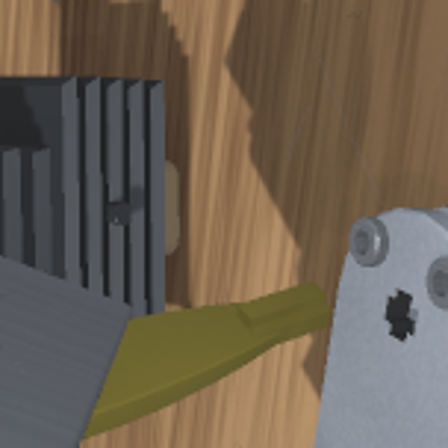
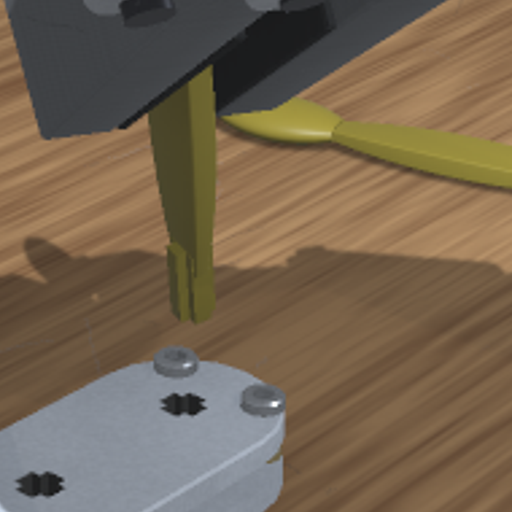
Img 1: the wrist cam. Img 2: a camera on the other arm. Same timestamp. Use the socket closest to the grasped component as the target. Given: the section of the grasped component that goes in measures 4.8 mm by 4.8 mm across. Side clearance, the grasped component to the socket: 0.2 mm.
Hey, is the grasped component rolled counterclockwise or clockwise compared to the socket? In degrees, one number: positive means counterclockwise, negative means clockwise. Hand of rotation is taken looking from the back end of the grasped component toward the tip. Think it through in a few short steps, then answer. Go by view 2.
Across its tip, its midline runs from (176, 318) to (210, 304)
Matched to the socket, that would run from (180, 321) to (206, 301)
So it's rolled about 19° clockwise
Final answer: -19
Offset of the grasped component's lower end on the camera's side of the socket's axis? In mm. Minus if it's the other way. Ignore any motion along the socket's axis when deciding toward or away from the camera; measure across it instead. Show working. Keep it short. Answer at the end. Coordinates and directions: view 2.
View 2: tip at (193, 311), socket at (183, 404)
View 1: tip at (316, 304), socket at (401, 315)
Let g be the gap along the axis, d the offset away from view 2's camera, and s the offset to the right in view 2
s ≈ 1.3 mm
In view 2 it looks 11.0 mm out along the axis: 0.87 g + 0.49 d = 11.0
In view 1 it looks -1.9 mm across the axis (down is positive): -0.95 d - 0.31 s = -1.9
Solving: g = 11.8 mm, d = 1.6 mm
Final answer: -1.6
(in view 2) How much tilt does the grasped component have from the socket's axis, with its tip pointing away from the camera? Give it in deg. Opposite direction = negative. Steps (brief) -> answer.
If it were straight, the grasped component would be seen about 63° from end-on
It's seen about 52° from end-on
Its back end leans 63 - 52 = 11° toward the camera, so its tip points away from the camera
Final answer: 11
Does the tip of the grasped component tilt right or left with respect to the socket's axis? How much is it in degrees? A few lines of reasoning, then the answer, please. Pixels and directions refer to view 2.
Tip at (193, 311)
20 mm back along its center line: (184, 169)
If it were straight, that would be at (193, 151)
The difference has a component of 9.2 px left
At about 8.86 px/mm, that's 9.2 / 8.86 = 1.0 mm
Its back end leans asin(1.0 / 20) = 3° that way, so its tip points right
Final answer: right, 3°
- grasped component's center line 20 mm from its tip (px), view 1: (154, 359)
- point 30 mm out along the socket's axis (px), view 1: (160, 335)
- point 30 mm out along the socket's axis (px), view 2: (182, 172)
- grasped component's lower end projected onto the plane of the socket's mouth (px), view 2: (193, 398)
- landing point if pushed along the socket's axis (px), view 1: (403, 298)
